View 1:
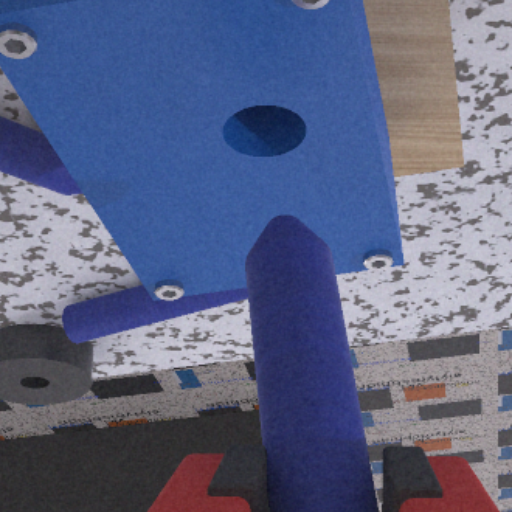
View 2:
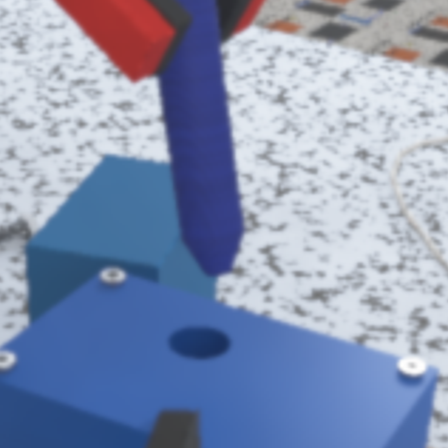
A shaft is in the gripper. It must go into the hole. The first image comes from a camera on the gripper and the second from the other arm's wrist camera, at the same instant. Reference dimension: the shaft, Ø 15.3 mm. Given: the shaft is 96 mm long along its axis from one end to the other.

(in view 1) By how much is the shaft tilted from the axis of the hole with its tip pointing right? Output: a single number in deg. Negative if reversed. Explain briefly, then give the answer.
Tip at (284, 227)
50 mm back along its center line: (316, 455)
If it were straight, that would be at (299, 496)
The difference has a component of 17.8 px right
At about 6.58 px/mm, that's 17.8 / 6.58 = 2.7 mm
Its tail end leans asin(2.7 / 50) = 3° that way, so its tip points left
Answer: -3

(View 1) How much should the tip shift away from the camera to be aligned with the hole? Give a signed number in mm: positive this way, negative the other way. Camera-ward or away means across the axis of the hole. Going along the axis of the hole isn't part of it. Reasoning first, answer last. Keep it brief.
View 1: tip at (284, 227), hole at (264, 131)
View 2: tip at (218, 272), hole at (199, 342)
Let g be the gap along the axis, d the offset away from view 1's camera, and s the offset to the right in view 1
s ≈ 2.6 mm
In view 1 it looks 17.2 mm out along the axis: 0.79 g + 0.61 d - 0.01 s = 17.2
In view 2 it looks 16.7 mm out along the axis: 0.85 g - 0.32 d + 0.41 s = 16.7
Solving: g = 19.5 mm, d = 3.0 mm
Answer: -3.0

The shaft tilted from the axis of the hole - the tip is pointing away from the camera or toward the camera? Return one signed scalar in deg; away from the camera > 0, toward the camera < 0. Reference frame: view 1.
+15
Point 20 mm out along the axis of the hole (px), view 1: (269, 222)
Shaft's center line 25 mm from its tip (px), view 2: (203, 169)
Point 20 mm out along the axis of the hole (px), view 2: (201, 270)
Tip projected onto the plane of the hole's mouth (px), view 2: (215, 342)
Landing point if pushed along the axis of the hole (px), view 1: (279, 141)
